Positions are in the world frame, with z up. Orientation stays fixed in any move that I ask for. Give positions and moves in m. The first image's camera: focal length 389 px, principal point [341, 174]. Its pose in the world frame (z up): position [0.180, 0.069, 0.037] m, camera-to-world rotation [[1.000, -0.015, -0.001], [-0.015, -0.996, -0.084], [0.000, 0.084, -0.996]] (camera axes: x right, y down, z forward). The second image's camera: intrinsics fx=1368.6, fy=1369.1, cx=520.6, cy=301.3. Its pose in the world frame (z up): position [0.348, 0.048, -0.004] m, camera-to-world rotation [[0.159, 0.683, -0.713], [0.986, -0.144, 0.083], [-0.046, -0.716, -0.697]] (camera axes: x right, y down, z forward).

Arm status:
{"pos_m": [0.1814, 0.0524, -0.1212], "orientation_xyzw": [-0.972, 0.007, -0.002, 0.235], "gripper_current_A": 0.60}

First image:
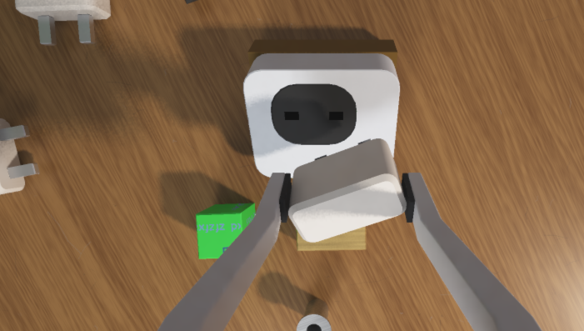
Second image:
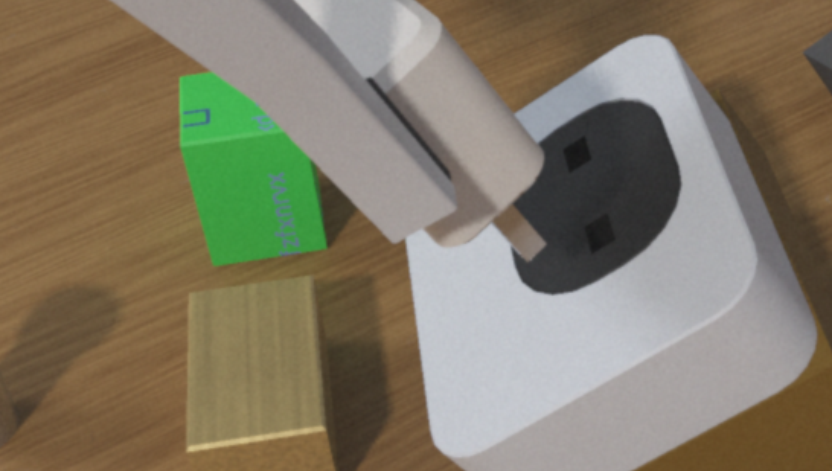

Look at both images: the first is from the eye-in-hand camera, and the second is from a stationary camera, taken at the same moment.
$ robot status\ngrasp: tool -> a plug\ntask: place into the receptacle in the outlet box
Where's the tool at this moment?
[0.1814, 0.0524, -0.1212]

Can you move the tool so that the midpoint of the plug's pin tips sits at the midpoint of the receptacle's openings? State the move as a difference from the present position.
[-0.0143, 0.0176, -0.0101]
